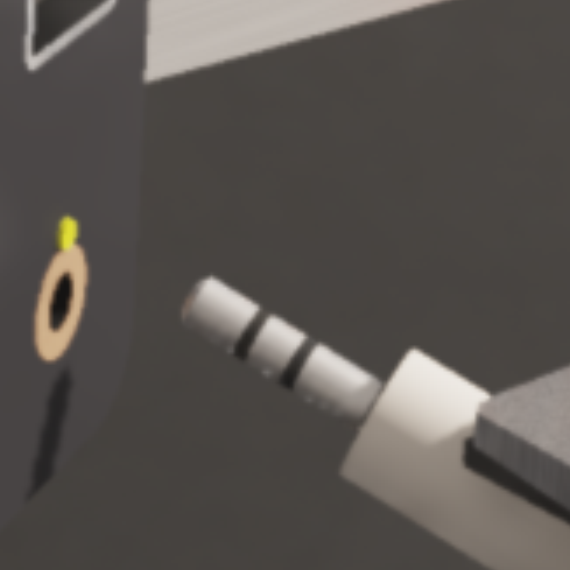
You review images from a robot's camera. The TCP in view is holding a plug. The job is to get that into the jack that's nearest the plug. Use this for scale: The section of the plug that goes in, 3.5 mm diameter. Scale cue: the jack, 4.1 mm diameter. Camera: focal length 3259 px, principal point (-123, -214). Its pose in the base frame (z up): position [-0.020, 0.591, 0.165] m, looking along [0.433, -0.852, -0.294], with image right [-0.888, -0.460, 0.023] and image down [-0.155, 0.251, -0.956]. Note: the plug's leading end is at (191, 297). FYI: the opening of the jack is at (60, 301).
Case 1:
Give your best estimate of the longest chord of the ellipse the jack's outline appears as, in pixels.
63
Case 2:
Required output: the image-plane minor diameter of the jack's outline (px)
22
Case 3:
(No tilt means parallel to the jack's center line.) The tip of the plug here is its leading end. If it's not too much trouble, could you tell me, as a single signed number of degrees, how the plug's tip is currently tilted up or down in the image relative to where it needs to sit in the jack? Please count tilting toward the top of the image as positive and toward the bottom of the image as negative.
+18.2°
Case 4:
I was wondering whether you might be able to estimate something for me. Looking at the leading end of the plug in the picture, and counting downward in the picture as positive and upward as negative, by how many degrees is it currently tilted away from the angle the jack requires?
-18.2°
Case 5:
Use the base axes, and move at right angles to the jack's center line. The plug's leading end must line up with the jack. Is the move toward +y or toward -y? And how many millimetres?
5.3 mm +y
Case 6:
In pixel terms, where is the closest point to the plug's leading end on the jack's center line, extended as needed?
(160, 326)
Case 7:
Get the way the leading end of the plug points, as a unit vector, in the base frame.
[0.93, 0.01, 0.36]
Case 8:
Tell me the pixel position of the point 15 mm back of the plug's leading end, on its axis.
(390, 420)
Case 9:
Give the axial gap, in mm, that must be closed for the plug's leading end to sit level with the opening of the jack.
7.0 mm
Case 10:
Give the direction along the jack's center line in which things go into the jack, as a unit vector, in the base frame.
[1.00, 0.00, 0.00]
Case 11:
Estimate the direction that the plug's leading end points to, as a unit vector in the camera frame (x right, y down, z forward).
[-0.83, -0.48, 0.29]
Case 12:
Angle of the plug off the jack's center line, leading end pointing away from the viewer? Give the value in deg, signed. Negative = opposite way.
-10.9
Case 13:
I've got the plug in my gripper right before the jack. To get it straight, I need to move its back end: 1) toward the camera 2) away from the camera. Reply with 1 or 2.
1
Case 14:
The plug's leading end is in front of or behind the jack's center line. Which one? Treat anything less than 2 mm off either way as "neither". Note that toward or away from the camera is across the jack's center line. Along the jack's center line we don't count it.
behind
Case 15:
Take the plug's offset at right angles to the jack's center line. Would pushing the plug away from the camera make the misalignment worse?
Yes
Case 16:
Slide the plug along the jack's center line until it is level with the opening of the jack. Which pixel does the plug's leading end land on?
(92, 273)
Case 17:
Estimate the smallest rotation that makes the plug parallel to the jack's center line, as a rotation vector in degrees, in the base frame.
[0, 21, -1]
